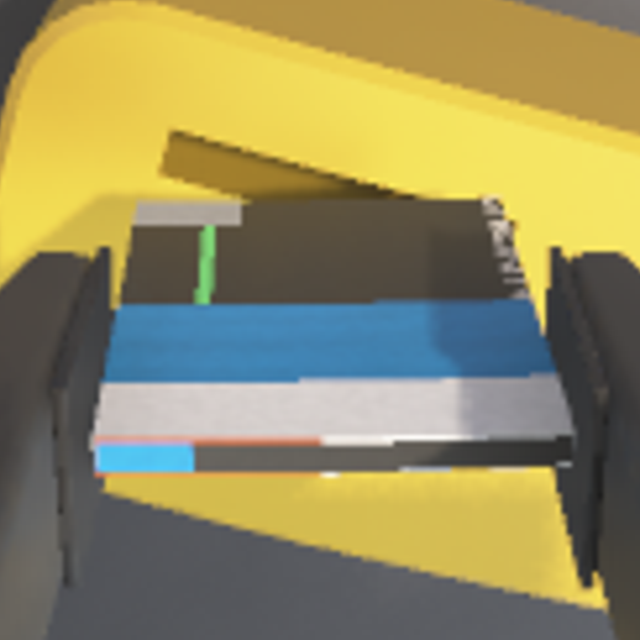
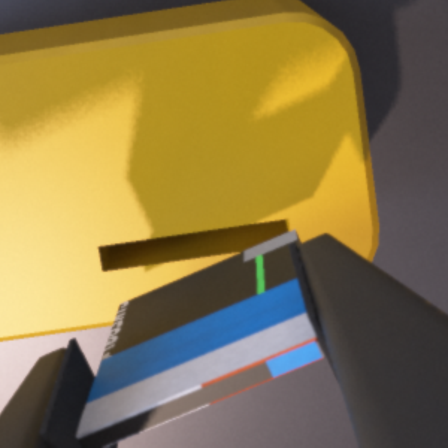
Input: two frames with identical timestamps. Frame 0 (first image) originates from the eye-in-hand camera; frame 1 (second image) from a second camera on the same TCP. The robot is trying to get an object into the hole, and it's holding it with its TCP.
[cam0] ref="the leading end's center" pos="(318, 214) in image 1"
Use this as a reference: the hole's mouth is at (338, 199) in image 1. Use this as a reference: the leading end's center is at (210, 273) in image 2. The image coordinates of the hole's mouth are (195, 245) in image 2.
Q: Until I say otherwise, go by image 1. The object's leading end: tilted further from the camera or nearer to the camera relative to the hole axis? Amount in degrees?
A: 2 degrees nearer
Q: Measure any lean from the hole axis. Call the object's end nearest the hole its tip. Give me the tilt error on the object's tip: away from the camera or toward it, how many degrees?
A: Toward the camera, 2°
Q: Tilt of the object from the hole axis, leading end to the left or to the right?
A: Left
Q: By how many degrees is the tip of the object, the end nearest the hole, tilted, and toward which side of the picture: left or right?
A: 2° to the left
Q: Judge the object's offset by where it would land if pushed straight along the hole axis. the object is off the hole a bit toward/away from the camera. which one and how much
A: toward, 1.8 mm
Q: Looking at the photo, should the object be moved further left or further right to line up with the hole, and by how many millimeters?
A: Further right, 1.4 mm
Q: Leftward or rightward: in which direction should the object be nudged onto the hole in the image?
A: Rightward
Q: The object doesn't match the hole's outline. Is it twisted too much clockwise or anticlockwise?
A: anticlockwise
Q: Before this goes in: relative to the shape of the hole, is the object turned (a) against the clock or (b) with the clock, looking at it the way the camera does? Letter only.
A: a
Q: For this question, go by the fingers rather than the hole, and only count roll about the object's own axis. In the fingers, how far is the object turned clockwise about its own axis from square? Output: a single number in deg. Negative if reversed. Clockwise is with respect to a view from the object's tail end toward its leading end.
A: 0
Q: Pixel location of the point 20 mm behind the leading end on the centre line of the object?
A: (327, 349)
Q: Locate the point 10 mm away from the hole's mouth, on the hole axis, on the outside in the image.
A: (339, 252)
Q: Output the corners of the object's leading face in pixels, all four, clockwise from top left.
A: (137, 200), (499, 196), (498, 225), (138, 229)
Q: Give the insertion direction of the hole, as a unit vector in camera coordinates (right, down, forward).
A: [0.00, -0.17, 0.99]
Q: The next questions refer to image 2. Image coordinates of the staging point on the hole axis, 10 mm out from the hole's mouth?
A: (194, 273)
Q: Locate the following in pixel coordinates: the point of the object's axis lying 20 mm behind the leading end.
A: (203, 342)
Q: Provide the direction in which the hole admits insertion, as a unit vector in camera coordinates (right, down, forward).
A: [0.00, -0.17, 0.99]
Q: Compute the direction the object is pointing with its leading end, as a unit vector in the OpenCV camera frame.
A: [0.04, -0.16, 0.99]
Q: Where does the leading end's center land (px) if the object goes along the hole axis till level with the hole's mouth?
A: (209, 252)
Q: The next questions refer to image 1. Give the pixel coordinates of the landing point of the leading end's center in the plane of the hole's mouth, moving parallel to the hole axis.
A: (319, 176)
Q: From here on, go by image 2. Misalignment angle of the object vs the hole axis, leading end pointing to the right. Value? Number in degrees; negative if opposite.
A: 2
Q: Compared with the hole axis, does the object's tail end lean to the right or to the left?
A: Left
